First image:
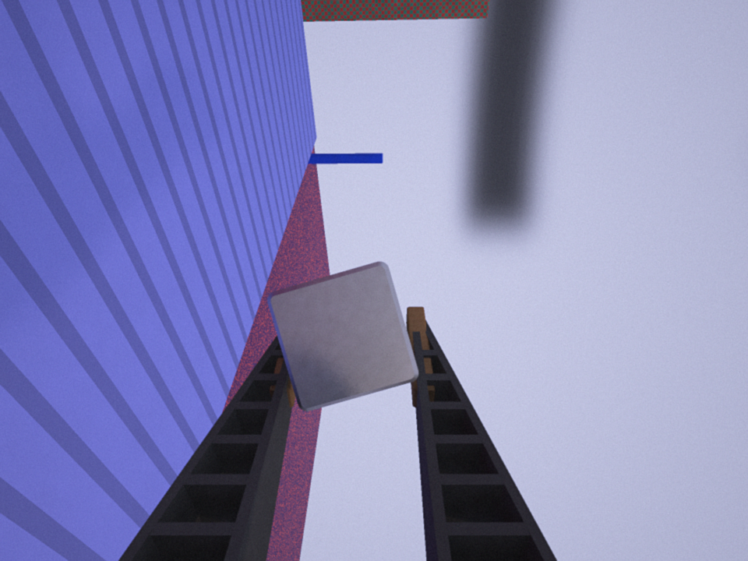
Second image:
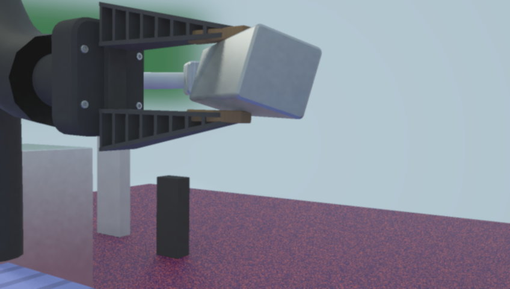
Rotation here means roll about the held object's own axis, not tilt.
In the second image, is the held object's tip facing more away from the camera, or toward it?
Toward
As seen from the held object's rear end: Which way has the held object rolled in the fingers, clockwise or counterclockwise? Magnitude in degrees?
Counterclockwise, 16°
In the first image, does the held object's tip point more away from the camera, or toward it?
Away
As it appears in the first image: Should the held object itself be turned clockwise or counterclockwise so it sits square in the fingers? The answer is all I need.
Clockwise
